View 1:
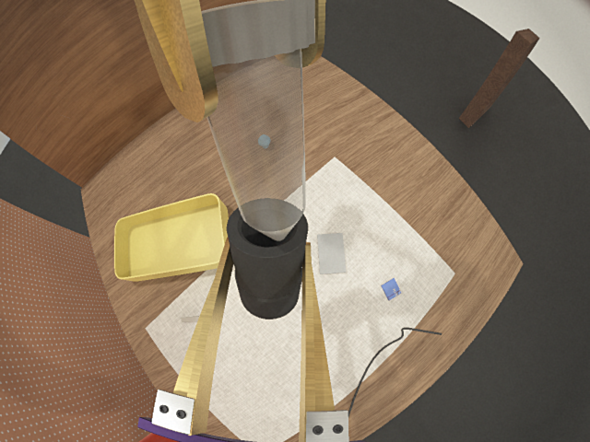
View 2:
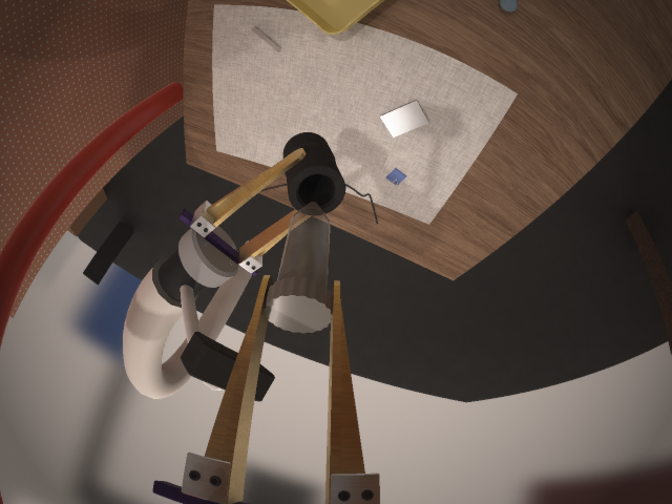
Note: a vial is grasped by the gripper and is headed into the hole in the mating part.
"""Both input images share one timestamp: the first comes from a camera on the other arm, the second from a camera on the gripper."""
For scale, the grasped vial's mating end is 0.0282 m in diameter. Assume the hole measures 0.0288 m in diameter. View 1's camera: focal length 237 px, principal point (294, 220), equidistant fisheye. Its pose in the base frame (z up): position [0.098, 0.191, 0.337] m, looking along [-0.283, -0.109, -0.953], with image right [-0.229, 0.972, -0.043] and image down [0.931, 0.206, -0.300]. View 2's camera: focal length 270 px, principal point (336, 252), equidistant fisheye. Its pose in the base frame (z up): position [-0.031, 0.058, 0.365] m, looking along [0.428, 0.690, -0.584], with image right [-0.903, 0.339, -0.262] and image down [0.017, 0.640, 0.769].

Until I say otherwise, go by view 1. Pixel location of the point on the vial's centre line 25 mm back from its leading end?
(272, 203)

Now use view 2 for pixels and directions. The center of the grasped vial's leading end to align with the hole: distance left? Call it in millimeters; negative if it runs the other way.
-5.6

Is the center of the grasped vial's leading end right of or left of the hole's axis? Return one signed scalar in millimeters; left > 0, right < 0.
+5.6

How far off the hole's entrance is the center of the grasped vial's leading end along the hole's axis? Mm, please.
1.8 mm

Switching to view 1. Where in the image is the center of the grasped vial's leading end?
(278, 234)

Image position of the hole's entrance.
(267, 224)

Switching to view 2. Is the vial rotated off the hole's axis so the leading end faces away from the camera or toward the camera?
Away

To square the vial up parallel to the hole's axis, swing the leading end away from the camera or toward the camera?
Toward

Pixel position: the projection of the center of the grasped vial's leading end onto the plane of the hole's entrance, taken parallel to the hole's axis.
(312, 204)

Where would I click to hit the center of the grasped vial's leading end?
(313, 205)

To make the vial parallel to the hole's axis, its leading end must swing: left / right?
Left

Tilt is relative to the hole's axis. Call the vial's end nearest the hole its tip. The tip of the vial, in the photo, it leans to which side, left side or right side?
right

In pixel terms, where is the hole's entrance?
(317, 192)

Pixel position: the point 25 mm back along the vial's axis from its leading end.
(310, 224)

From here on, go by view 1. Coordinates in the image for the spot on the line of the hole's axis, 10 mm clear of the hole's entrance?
(267, 210)

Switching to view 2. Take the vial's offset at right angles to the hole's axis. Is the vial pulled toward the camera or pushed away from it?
pushed

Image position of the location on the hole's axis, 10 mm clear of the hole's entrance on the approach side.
(319, 198)

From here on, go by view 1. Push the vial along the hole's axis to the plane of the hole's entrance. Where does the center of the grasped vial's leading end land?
(278, 237)
